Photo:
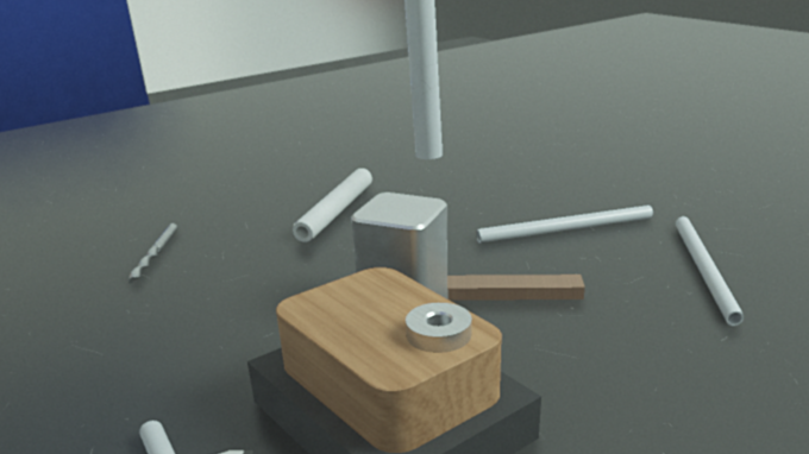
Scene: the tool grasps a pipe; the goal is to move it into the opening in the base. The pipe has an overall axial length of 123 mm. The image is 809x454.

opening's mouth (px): [438, 318]
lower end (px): [429, 155]
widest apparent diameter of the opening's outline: 26 px
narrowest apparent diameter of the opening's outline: 13 px
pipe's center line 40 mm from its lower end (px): [420, 24]
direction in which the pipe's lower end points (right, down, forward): [0.04, 0.86, 0.51]
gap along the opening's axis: 63.4 mm
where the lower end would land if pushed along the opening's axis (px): [433, 321]
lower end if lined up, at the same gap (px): [435, 152]
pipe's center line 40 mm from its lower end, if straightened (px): [425, 24]
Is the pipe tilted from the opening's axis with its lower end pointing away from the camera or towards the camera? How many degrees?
0 degrees
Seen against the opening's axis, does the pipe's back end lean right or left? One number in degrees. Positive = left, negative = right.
2
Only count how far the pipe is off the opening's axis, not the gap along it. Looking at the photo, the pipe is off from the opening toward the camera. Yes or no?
Yes
